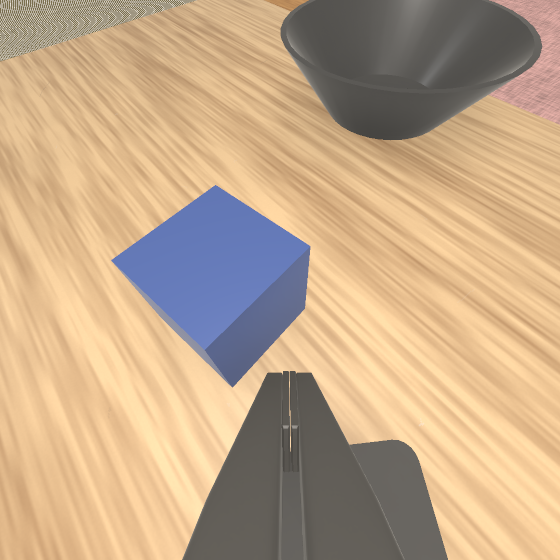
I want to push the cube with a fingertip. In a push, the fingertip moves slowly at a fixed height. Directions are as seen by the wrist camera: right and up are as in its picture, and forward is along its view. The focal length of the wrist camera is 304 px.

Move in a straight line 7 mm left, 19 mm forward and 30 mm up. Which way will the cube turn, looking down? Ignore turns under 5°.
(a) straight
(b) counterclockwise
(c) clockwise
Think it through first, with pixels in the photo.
The push goes from (289, 389) to (271, 295).
In the photo, it goes mostly up.
The center of mass is at (224, 288). Projected to the push's height, it's at (227, 297).
The push's line passes right of the center of mass.
Pushing up, right of the center of mass, turns it counterclockwise.
Answer: b

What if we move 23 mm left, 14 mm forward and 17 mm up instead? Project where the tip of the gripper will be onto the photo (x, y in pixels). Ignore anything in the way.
(228, 331)

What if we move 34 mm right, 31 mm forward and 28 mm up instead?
(363, 299)

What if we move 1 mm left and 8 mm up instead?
(285, 364)

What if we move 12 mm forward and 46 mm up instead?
(288, 256)

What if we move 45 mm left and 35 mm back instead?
(89, 447)
